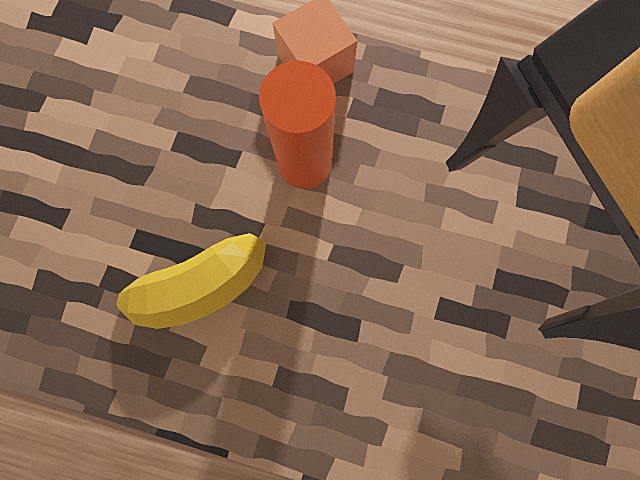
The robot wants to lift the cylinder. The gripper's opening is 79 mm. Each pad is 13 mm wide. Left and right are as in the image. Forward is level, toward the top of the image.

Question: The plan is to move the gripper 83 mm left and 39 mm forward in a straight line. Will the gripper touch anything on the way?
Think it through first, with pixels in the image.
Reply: Path of the gripper's tip: (497, 245) to (315, 162)
Height above the table: 63 mm to 63 mm
After 56 mm, a finger hits the cylinder at (334, 112).
Answer: Yes.
